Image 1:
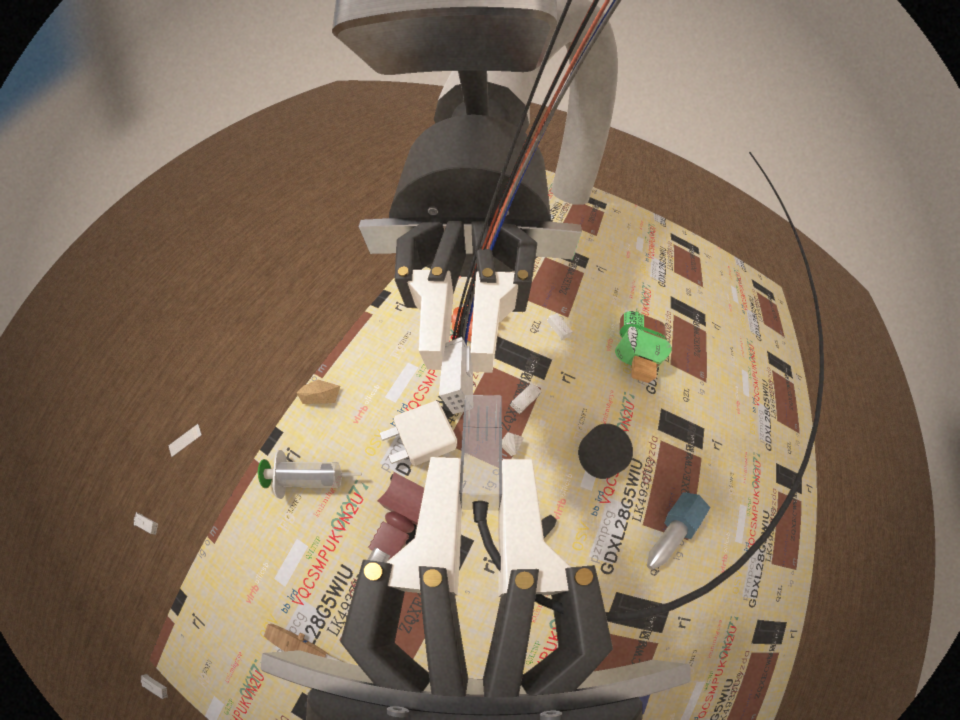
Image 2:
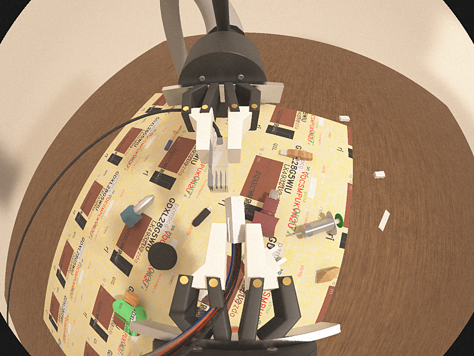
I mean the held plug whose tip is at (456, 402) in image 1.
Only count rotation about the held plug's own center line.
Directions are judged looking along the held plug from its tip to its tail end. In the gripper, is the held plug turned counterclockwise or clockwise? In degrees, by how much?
23° counterclockwise
